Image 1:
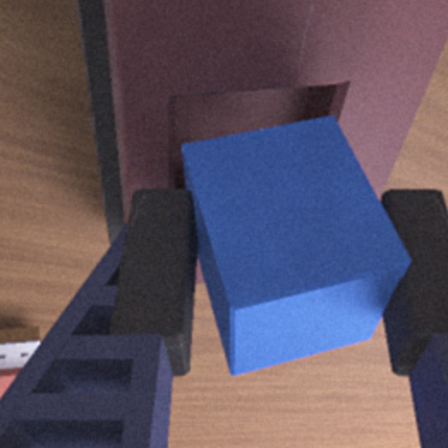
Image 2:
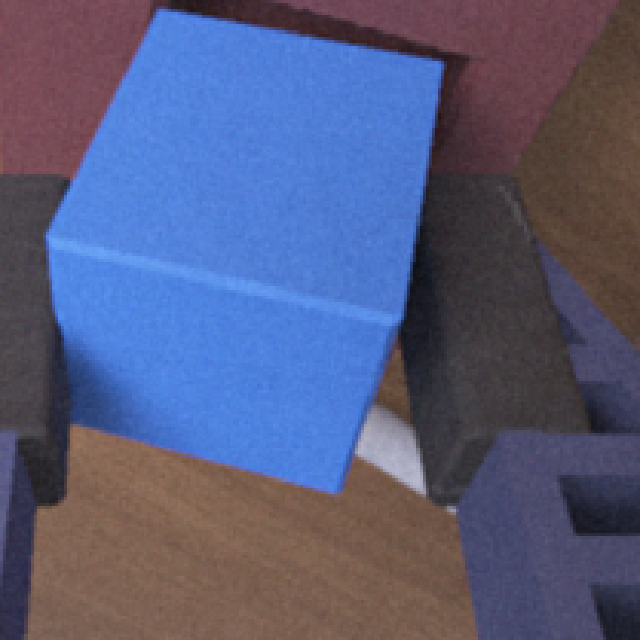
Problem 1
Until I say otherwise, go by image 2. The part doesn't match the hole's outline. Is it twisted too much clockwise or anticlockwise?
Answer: anticlockwise

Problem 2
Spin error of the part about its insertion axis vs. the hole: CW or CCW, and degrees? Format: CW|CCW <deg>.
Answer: CCW 7

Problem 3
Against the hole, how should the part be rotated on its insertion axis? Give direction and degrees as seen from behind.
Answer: Clockwise 7°

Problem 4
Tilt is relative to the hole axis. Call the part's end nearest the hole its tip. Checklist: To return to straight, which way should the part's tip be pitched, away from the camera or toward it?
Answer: The tip should be pitched 5° toward the camera.

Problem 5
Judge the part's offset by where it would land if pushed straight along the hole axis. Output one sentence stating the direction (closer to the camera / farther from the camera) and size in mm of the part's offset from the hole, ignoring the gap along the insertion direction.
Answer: The part is 1.5 mm closer to the camera.
